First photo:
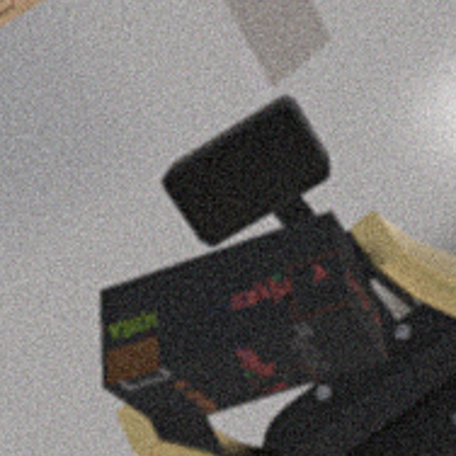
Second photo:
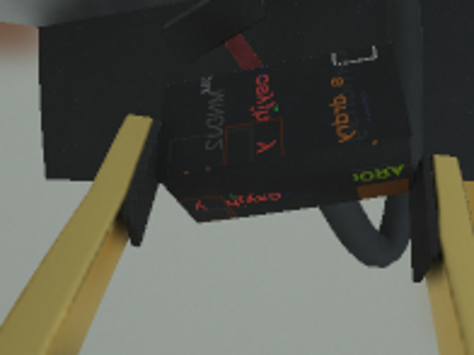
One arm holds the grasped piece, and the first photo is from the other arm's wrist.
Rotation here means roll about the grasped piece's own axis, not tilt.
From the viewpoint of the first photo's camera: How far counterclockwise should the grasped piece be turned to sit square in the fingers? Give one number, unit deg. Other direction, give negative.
+17
